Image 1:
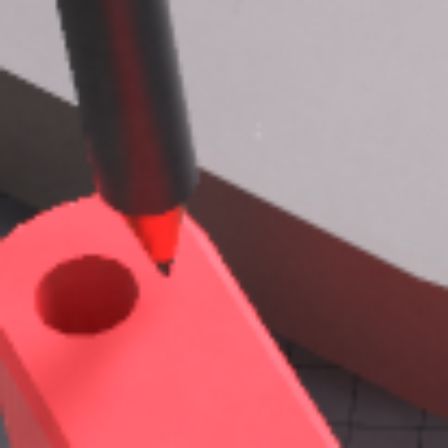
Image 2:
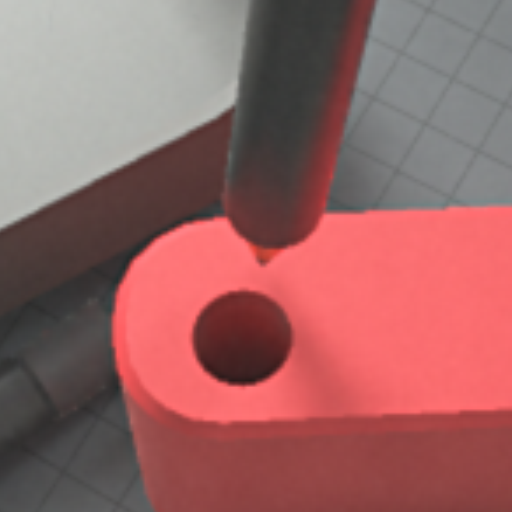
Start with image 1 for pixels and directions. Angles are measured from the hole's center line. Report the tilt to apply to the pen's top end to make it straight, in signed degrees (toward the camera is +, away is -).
-5°
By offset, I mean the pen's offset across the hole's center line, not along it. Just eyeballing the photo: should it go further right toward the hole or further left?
It should go further left.
